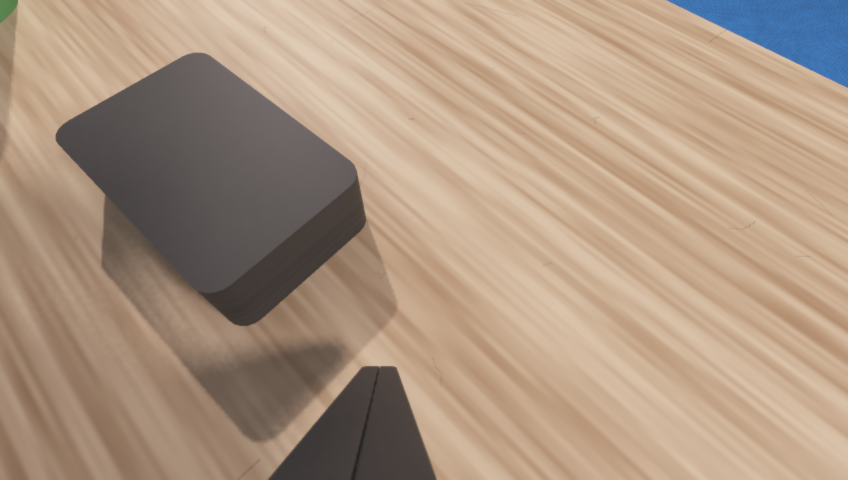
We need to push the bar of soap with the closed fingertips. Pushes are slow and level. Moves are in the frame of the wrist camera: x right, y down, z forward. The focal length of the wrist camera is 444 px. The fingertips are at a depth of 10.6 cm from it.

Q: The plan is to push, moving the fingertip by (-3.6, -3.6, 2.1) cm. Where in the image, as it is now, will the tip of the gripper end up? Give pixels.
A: (259, 225)

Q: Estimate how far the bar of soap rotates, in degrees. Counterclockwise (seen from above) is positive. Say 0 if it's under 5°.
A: 0
